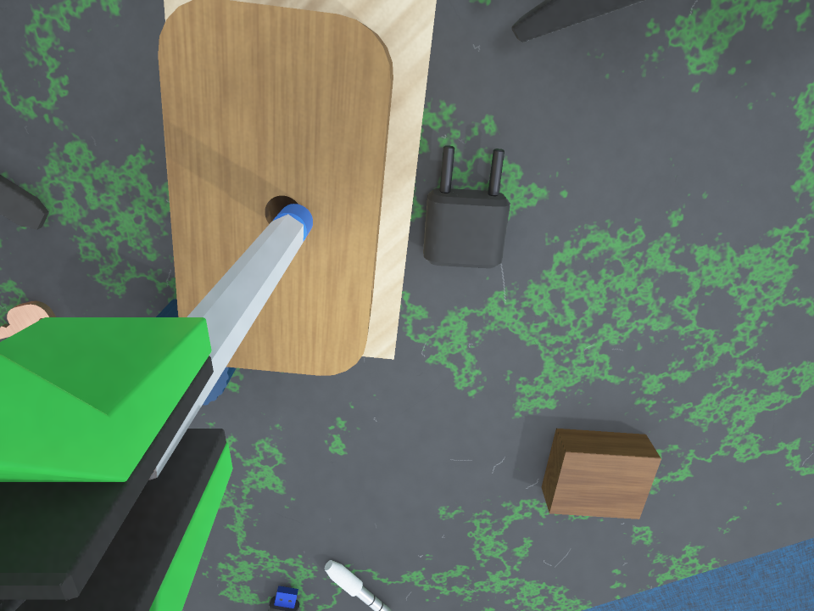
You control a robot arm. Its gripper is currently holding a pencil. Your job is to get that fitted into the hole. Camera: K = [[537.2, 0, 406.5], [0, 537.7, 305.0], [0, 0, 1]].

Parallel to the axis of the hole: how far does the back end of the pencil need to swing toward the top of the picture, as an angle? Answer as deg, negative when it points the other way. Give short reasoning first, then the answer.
Leading end at (296, 219)
50 mm back along its center line: (227, 312)
If it were straight, that would be at (234, 315)
The difference has a component of 2.7 px toward the top of the picture
At about 6.15 px/mm, that's 2.7 / 6.15 = 0.4 mm
Its back end leans asin(0.4 / 50) = 0° that way
=> 0
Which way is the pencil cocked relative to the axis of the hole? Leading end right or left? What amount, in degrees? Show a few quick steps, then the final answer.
Leading end at (296, 219)
50 mm back along its center line: (227, 312)
If it were straight, that would be at (234, 315)
The difference has a component of 6.4 px left
At about 6.77 px/mm, that's 6.4 / 6.77 = 0.9 mm
Its back end leans asin(0.9 / 50) = 1° that way, so its leading end points right
=> Right, 1 degree
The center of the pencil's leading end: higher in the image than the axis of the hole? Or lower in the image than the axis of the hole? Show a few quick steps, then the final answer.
Leading end at (296, 219), hole at (283, 214)
Gap along the axis ≈ 0.2 mm
Pushed straight in, it lands at (297, 219)
Its miss has a component of 5.1 px toward the bottom of the picture
Scale that way ≈ 4.22 px/mm
Offset = 5.1 / 4.22 = 1.2 mm
=> Lower
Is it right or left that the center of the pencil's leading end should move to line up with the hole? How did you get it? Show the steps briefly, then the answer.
Leading end at (296, 219), hole at (283, 214)
Gap along the axis ≈ 0.2 mm
Pushed straight in, it lands at (297, 219)
Its miss has a component of 13.0 px right
Scale that way ≈ 4.31 px/mm
Offset = 13.0 / 4.31 = 3.0 mm
=> Left
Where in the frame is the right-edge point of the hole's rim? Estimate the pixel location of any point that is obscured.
(302, 214)
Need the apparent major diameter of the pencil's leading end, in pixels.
26 px
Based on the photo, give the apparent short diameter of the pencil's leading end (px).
23 px
